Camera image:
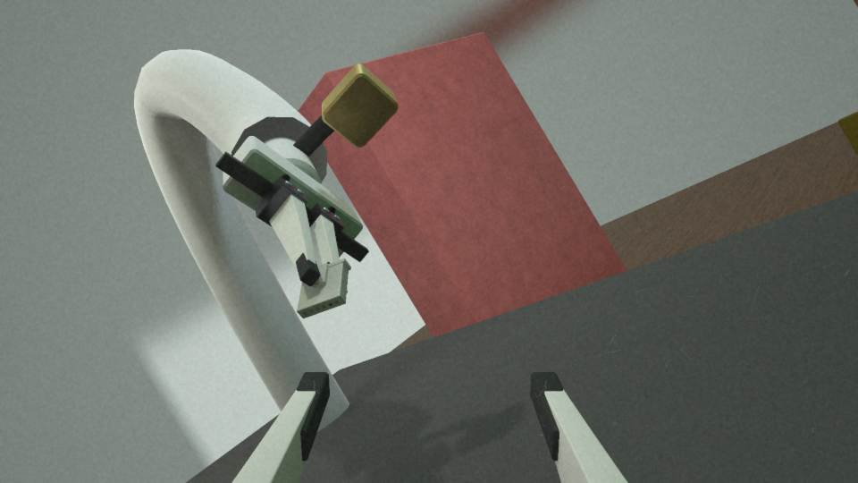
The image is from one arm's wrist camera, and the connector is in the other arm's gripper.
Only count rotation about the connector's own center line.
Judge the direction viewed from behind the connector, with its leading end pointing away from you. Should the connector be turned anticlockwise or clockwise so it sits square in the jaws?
clockwise
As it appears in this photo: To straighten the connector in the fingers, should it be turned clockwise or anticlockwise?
anticlockwise
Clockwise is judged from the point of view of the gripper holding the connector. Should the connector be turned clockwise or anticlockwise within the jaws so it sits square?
clockwise
